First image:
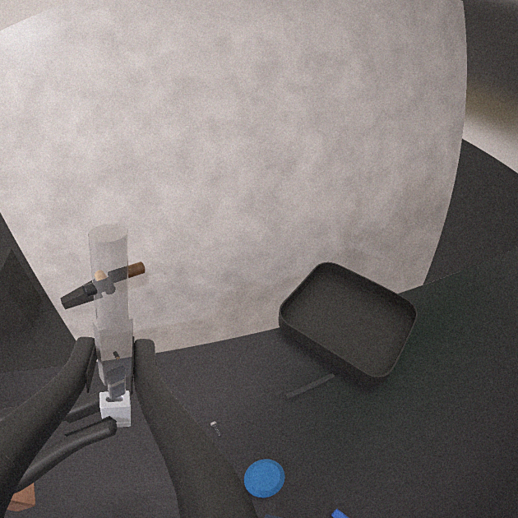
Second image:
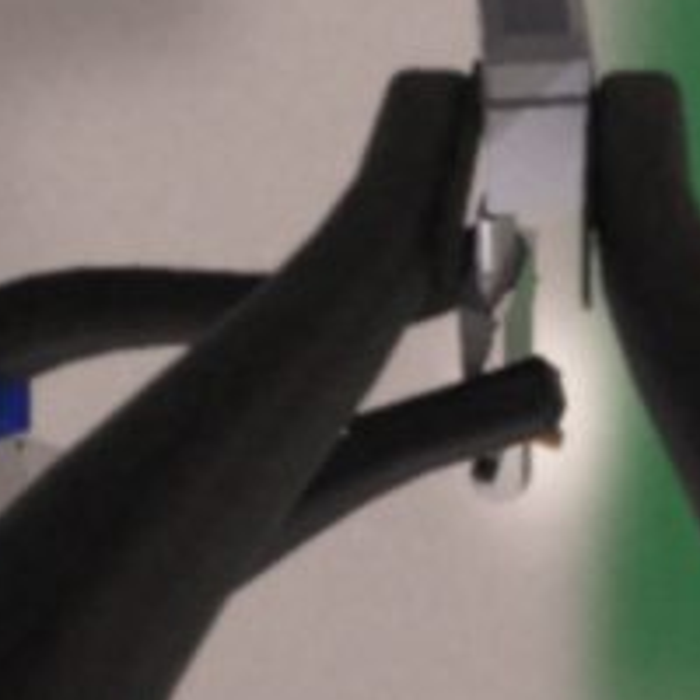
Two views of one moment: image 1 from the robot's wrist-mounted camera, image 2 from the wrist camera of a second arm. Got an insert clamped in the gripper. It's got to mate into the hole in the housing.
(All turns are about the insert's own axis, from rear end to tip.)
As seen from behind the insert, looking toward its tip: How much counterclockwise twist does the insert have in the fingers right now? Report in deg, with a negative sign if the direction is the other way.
30

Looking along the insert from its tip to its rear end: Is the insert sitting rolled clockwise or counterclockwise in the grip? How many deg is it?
clockwise, 30 degrees

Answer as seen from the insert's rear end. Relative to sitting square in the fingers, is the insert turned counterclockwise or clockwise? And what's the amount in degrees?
counterclockwise, 30 degrees

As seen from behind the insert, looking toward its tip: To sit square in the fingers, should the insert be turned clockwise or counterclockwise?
clockwise
